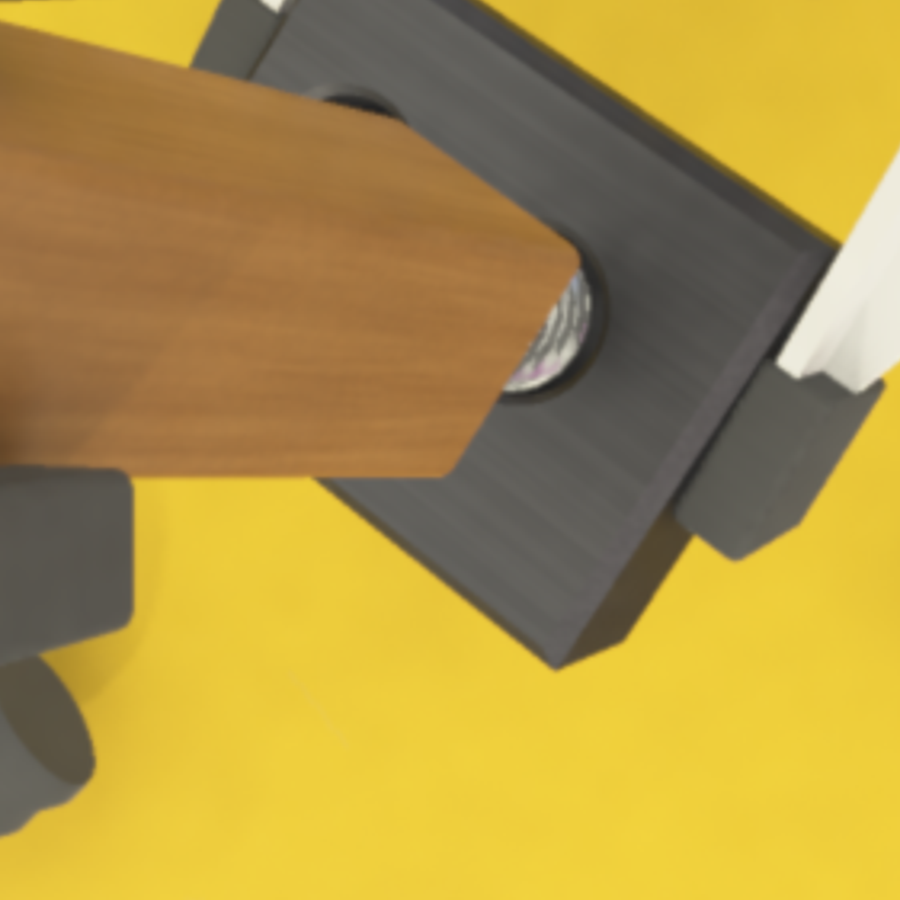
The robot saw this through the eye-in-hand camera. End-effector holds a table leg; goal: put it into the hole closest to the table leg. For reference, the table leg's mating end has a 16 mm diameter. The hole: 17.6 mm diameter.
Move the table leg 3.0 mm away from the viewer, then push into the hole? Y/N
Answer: No. Tilt the table leg's tail end 3° toward the viewer, pivoting on its leading end. Then make that move, and push it straight in.

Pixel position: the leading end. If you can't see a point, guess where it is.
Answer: (519,309)

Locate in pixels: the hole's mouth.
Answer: (520,309)

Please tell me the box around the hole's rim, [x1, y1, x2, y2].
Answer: [441, 224, 600, 395]

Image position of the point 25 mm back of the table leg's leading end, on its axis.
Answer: (375,290)

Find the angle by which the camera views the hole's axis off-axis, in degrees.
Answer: 25

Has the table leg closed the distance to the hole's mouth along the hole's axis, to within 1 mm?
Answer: No

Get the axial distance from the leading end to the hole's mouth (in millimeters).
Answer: 6.5

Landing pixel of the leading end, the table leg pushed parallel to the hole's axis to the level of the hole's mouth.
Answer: (546,312)

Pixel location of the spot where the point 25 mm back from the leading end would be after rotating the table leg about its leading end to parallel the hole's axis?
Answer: (388,292)
